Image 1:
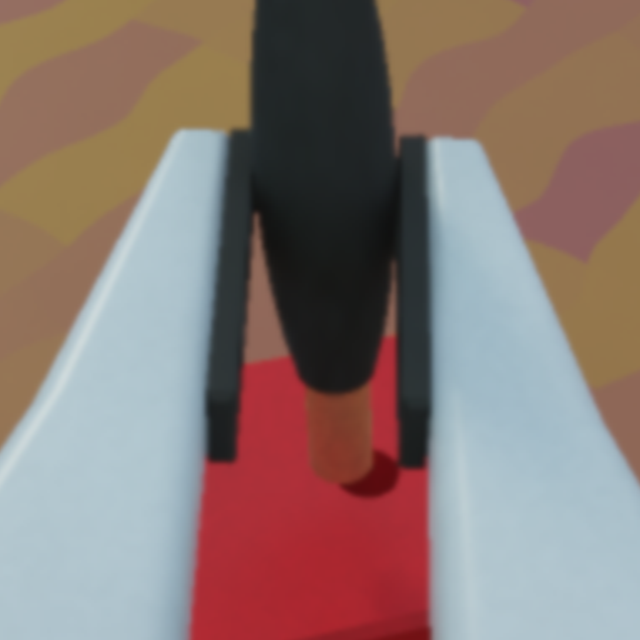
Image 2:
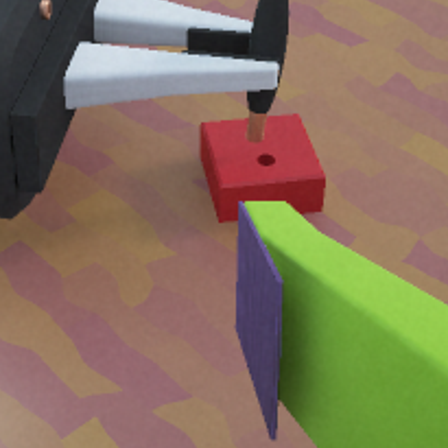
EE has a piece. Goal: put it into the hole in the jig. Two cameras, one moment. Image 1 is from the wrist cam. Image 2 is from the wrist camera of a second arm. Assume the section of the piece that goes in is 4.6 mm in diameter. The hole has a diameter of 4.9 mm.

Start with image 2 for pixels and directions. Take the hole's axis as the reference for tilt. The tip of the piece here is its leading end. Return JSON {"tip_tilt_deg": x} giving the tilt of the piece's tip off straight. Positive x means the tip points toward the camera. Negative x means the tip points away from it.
{"tip_tilt_deg": 4}

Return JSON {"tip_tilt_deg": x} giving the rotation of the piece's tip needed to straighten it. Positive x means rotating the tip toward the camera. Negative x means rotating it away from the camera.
{"tip_tilt_deg": -4}

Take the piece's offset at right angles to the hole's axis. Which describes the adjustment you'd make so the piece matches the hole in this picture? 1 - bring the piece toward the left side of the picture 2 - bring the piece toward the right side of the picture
2

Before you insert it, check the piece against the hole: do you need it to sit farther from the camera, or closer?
Closer

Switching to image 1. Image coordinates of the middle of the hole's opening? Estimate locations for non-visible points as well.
[367, 472]

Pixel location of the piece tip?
[341, 461]

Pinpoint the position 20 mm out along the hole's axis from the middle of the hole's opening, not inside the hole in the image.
[378, 280]

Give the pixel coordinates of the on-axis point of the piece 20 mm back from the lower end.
[329, 245]

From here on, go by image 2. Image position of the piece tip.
[254, 138]

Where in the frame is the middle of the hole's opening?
[266, 160]

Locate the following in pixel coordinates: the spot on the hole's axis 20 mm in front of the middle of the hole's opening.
[270, 96]

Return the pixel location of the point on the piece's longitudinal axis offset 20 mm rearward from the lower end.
[264, 71]

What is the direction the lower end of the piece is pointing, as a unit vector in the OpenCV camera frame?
[-0.08, 0.85, 0.53]

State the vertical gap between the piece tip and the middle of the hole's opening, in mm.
5.2

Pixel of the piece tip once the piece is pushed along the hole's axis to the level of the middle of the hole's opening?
[253, 154]

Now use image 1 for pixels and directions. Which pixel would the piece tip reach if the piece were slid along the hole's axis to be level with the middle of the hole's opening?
[339, 508]
